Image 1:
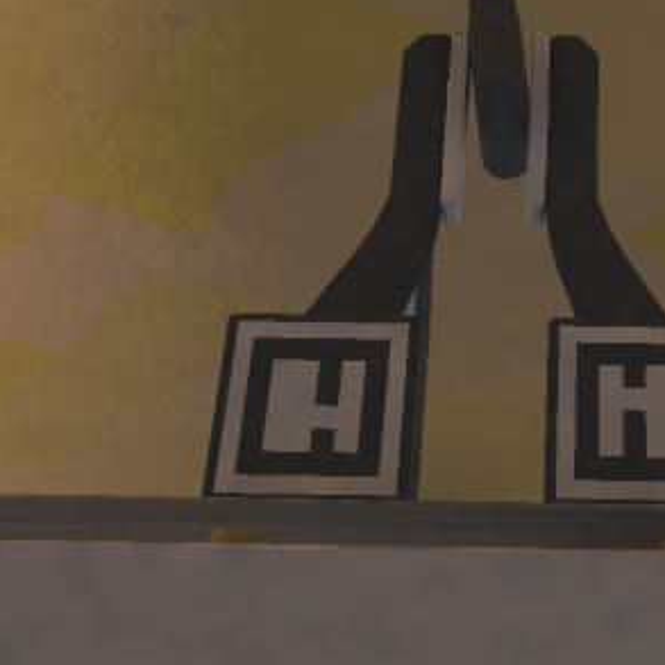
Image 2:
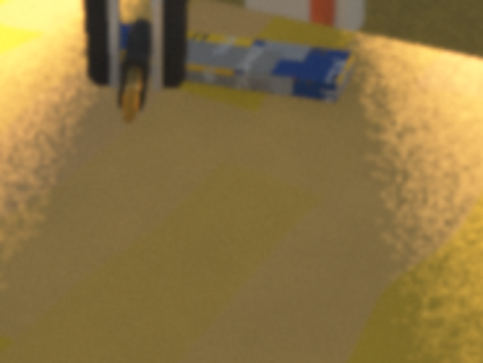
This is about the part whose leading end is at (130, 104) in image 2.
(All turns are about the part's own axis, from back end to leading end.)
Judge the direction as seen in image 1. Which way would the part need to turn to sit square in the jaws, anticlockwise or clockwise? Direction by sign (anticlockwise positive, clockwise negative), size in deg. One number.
-8

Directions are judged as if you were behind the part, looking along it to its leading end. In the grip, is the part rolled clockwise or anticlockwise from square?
Anticlockwise
